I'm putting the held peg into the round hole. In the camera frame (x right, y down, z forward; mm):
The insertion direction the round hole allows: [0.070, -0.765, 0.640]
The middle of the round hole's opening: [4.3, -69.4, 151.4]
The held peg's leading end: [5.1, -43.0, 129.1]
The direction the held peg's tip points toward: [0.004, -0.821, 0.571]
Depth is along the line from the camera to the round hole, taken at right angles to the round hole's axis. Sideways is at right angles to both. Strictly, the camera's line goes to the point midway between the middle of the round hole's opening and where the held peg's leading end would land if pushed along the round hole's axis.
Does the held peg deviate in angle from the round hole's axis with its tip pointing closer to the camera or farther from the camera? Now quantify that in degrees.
4.9° closer

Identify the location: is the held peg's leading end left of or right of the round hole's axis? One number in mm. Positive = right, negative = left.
+3.1

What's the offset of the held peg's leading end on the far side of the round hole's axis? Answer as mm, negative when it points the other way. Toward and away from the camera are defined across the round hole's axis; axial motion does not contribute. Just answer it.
-0.4

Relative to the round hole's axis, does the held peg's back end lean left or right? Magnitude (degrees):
4.1° right
